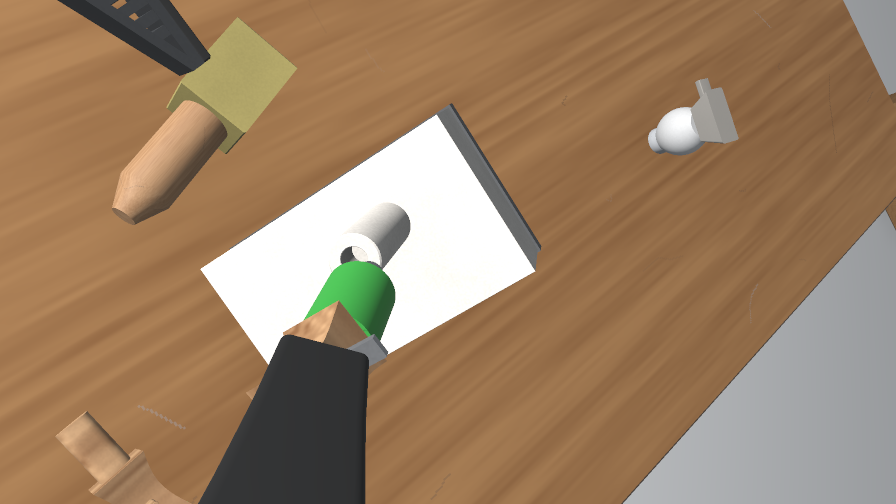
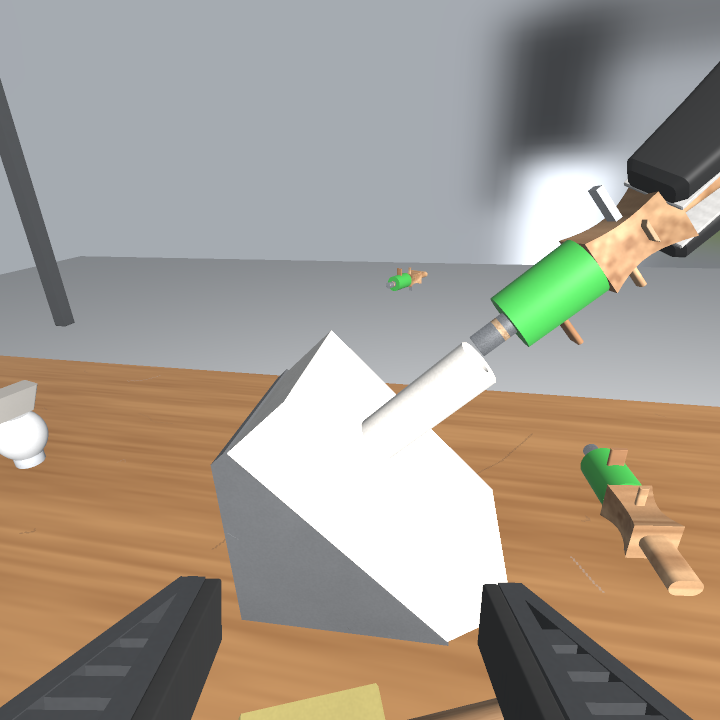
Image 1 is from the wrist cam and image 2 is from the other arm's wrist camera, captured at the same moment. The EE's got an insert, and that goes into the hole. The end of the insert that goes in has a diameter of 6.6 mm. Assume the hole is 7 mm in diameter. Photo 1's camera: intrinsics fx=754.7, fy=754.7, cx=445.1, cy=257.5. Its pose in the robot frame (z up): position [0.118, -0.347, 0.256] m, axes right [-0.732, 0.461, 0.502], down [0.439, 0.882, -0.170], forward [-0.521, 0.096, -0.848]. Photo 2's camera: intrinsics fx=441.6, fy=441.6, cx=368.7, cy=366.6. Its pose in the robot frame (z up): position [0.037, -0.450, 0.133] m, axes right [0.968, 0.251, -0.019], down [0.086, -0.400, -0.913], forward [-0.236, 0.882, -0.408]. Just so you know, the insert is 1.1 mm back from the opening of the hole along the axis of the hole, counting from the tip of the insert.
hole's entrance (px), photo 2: (480, 361)
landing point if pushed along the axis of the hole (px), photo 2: (473, 349)
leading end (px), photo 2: (476, 346)
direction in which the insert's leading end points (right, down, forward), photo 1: [0.12, -0.43, 0.89]
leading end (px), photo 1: (370, 272)
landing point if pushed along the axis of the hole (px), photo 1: (371, 271)

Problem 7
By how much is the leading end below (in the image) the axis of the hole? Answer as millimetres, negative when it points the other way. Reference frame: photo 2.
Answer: -3.6

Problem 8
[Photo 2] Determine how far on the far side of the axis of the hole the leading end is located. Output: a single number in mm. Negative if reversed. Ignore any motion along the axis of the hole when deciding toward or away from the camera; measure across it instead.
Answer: +3.5
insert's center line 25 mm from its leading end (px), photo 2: (555, 288)
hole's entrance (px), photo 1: (354, 260)

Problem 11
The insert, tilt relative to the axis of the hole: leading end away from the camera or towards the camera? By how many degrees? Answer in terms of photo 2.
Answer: 10° towards

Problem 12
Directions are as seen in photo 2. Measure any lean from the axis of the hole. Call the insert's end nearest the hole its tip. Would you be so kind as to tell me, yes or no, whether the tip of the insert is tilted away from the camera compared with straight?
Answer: No
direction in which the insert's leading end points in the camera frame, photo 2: [-0.77, 0.60, 0.22]
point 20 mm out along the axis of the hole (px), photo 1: (330, 285)
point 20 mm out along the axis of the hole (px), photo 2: (544, 312)
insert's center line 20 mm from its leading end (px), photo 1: (351, 312)

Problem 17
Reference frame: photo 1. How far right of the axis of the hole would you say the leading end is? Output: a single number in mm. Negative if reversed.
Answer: +4.3

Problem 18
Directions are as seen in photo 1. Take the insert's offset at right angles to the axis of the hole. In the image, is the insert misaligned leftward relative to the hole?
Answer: No
